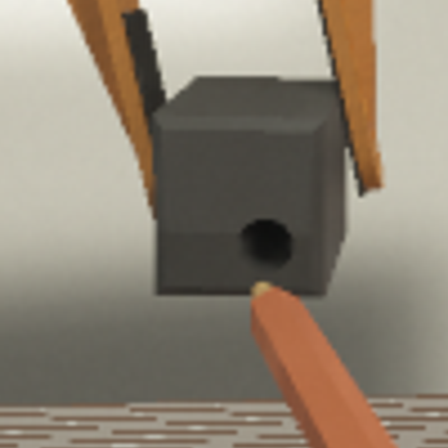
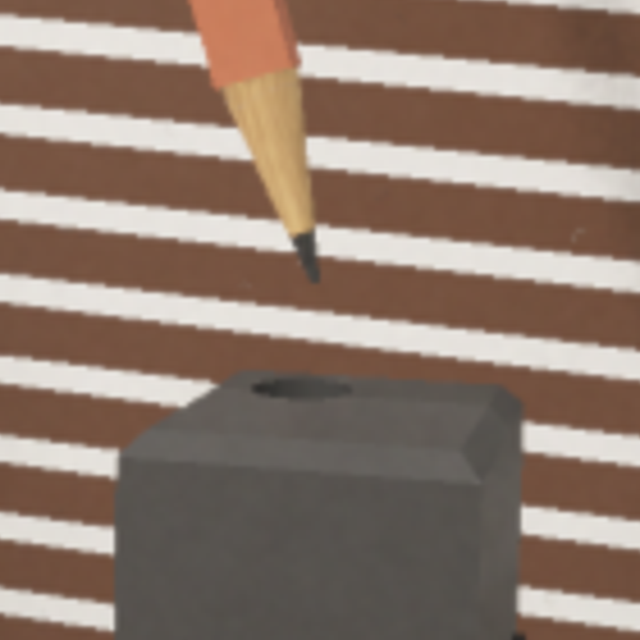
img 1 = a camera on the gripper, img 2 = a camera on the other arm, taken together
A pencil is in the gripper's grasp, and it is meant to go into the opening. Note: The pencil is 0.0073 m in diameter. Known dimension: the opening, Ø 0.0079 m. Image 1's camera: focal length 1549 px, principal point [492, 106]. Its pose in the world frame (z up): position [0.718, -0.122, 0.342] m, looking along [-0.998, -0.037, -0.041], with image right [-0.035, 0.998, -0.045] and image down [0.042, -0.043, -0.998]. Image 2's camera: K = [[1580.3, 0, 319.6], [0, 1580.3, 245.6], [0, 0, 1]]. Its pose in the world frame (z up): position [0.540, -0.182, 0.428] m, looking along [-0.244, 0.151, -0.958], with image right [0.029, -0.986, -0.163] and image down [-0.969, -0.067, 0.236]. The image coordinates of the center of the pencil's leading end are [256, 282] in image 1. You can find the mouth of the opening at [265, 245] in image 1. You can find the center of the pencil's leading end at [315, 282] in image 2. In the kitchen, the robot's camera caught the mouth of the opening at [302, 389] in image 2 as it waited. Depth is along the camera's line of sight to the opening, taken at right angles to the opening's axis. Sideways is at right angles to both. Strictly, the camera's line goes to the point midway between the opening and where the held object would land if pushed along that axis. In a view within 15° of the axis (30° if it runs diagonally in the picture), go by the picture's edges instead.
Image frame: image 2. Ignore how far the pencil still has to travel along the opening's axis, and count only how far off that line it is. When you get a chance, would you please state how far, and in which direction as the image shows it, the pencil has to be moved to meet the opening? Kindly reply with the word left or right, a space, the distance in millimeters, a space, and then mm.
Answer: left 0.9 mm
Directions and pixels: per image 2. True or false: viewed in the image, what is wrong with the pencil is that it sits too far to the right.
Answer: True
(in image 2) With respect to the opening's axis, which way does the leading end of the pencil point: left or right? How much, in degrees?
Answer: Right, 16.3°
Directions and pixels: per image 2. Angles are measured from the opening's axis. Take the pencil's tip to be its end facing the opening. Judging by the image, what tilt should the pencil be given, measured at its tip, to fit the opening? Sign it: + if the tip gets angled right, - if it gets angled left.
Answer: -16.3°
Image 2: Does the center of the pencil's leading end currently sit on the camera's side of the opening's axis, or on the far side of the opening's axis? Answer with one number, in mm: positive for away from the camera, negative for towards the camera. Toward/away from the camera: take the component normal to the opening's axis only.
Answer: +3.0
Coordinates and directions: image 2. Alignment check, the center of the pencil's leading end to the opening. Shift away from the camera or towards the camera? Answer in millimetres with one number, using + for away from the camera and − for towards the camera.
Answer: -3.0
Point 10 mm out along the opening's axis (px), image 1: [255, 265]
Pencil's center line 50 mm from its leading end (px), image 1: [321, 395]
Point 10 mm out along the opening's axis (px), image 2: [304, 259]
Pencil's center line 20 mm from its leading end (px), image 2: [246, 33]
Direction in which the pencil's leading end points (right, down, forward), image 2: [0.26, 0.96, 0.08]
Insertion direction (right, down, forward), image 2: [-0.02, 0.99, 0.10]
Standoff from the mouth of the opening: 7.8 mm
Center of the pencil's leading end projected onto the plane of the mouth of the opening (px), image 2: [313, 381]
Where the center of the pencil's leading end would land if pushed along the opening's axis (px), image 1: [264, 266]
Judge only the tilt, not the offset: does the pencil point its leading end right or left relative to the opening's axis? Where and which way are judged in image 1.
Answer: Left
